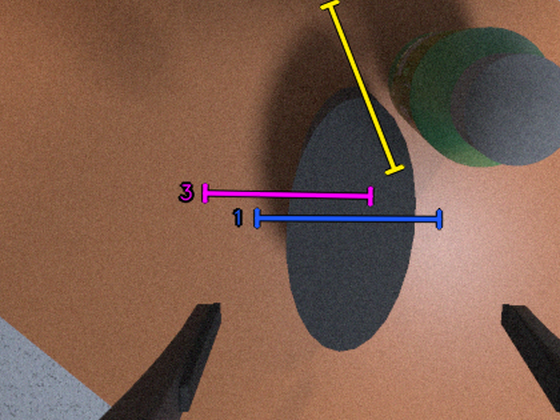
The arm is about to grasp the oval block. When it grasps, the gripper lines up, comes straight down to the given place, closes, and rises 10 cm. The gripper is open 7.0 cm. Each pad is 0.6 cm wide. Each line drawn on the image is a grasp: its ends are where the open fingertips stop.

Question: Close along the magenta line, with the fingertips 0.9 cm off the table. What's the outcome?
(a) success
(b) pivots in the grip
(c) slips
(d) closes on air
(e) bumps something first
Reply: e
